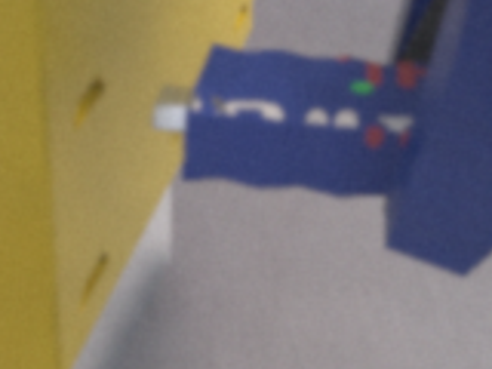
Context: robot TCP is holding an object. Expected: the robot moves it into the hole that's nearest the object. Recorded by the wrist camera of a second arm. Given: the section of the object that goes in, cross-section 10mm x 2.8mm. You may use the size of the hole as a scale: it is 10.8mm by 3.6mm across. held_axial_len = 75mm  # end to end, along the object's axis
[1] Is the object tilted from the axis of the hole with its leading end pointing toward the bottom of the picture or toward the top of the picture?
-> Down
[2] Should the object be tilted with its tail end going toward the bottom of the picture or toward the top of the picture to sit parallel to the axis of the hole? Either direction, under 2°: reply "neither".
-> Down
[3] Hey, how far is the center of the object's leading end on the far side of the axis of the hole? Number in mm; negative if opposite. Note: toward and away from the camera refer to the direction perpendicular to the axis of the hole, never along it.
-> 4.8
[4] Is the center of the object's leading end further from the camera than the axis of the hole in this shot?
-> Yes
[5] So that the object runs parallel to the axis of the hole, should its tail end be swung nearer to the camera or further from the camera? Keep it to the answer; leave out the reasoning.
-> Nearer
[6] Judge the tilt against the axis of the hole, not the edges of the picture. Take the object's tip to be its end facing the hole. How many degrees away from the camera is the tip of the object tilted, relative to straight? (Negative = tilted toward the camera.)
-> -6°
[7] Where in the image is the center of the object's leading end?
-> (158, 103)
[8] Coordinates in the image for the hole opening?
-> (89, 99)
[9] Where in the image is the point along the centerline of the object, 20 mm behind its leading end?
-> (315, 119)
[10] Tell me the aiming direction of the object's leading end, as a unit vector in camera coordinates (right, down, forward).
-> [-0.99, -0.10, 0.06]
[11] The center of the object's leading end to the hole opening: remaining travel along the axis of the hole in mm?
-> 7.5 mm
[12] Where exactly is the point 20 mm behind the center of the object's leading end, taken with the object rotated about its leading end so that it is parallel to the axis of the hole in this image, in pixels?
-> (313, 129)
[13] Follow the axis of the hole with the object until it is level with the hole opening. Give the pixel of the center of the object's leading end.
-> (102, 93)
